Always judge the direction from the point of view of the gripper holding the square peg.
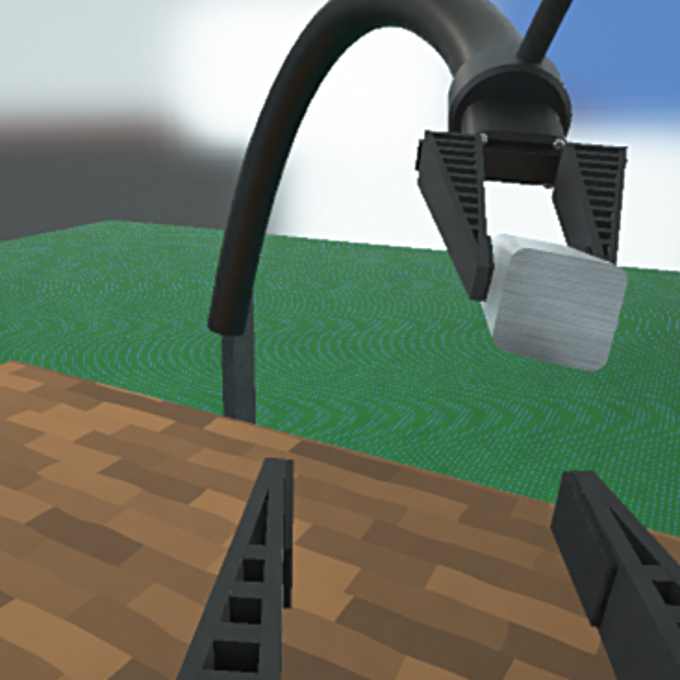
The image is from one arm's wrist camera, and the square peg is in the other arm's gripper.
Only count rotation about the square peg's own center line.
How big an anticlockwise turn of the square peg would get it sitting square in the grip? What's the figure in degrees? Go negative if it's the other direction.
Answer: -4
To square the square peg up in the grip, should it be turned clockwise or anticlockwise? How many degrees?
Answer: Clockwise, 4°
